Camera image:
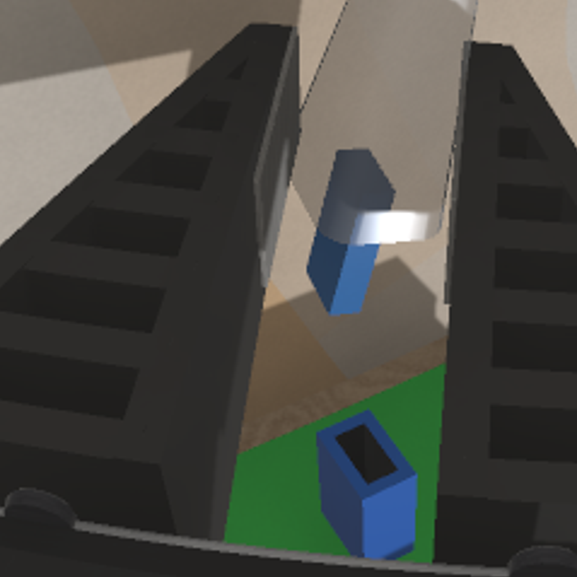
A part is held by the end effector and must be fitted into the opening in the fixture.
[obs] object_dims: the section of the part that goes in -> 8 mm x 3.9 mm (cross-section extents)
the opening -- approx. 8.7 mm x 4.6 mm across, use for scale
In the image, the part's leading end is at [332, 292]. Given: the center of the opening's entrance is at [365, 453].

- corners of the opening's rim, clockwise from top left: [333, 436], [364, 423], [398, 470], [367, 484]
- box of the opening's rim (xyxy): [333, 423, 398, 484]
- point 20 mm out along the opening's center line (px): [364, 362]
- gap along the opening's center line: 25.3 mm
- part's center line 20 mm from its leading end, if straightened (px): [329, 172]
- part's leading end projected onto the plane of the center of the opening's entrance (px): [336, 413]
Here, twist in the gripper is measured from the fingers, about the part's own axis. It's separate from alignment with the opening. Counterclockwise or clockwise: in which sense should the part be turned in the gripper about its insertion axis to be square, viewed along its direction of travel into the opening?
Clockwise
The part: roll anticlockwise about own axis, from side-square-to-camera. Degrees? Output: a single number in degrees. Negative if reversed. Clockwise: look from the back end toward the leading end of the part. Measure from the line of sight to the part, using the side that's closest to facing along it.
31.2
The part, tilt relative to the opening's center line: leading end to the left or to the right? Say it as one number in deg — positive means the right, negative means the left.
-12.7
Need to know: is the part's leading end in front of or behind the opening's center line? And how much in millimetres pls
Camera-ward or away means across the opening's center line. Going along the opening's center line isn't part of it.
6.4 mm behind
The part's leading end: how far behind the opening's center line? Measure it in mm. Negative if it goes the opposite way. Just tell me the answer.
6.4
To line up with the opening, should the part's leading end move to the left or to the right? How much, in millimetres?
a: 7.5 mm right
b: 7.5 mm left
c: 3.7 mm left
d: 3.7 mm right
d
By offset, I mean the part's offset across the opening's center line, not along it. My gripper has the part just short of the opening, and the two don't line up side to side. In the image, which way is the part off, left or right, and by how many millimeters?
Left, 3.7 mm
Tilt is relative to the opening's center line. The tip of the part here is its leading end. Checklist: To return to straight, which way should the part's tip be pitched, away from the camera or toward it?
The tip should be pitched 8.5° away from the camera.
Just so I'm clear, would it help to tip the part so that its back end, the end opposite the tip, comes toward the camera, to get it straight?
Yes
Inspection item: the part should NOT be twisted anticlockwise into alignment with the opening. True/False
False
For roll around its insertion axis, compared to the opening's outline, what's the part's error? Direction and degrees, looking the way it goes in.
Clockwise 8.2°
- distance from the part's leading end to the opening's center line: 7.4 mm
